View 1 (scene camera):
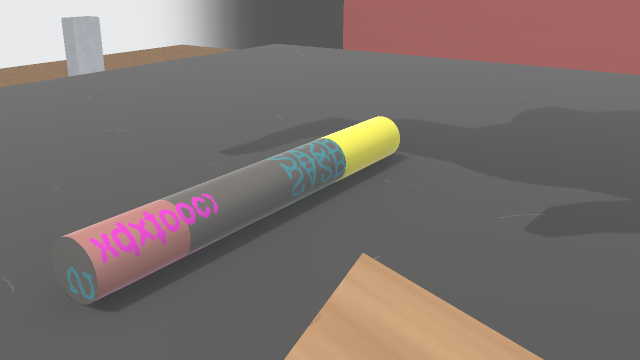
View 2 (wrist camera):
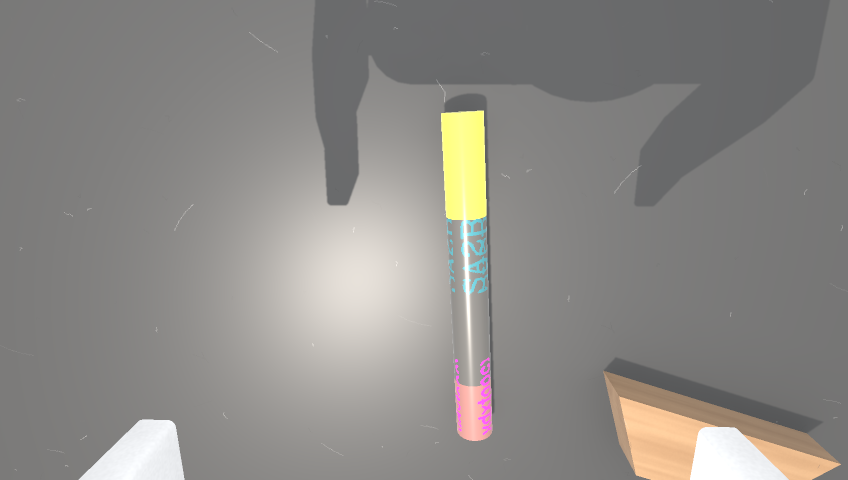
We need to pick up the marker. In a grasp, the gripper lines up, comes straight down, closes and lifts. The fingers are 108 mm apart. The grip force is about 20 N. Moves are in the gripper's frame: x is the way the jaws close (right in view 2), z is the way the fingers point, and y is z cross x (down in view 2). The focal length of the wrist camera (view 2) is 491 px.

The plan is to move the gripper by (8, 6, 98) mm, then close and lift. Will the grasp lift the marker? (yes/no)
no
